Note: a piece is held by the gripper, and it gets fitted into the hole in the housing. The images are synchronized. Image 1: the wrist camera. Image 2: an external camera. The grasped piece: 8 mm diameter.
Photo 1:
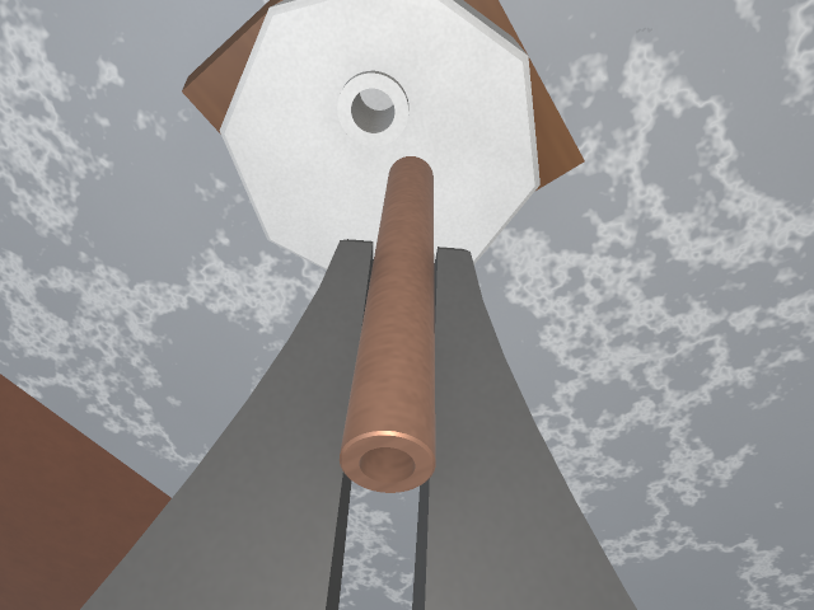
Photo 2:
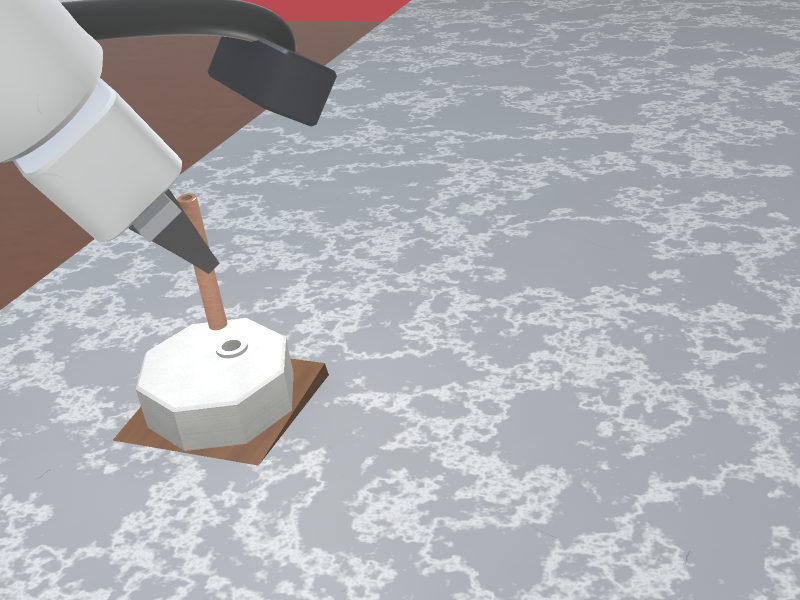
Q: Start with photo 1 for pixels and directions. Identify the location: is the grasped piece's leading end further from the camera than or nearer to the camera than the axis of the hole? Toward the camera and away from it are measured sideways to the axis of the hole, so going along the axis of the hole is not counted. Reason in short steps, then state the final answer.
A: Photo 1: leading end at (410, 178), hole at (372, 111)
Photo 2: leading end at (218, 325), hole at (231, 345)
Let g be the gap along the axis, d the offset away from photo 1's camera, and s the offset to the right in photo 1
s ≈ 9.0 mm
In photo 1 it looks 8.6 mm out along the axis: 0.28 g + 0.95 d - 0.14 s = 8.6
In photo 2 it looks 9.8 mm out along the axis: 0.83 g - 0.09 d - 0.55 s = 9.8
Solving: g = 18.3 mm, d = 5.0 mm
Answer: Further
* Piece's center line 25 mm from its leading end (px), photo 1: (405, 247)
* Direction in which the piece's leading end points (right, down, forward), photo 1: [0.04, -0.58, 0.81]
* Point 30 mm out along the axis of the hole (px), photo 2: (217, 289)
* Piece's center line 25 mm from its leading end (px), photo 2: (205, 275)
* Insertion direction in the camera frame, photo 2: [0.10, 0.83, 0.54]
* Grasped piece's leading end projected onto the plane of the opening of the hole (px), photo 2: (226, 359)
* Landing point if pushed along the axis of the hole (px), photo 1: (412, 143)

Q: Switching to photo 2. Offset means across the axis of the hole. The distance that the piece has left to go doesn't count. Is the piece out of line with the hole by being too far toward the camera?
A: Yes
